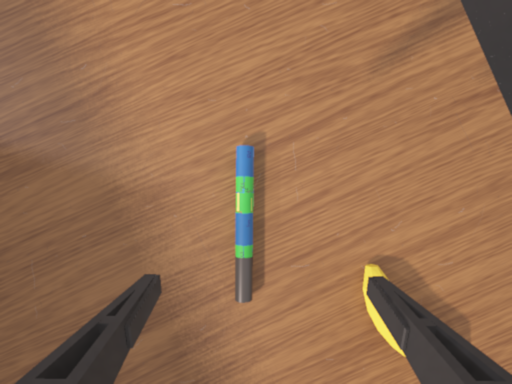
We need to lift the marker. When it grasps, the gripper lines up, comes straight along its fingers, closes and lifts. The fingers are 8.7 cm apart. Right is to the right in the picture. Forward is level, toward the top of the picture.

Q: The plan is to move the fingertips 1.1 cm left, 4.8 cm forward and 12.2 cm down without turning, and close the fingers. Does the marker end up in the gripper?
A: No.
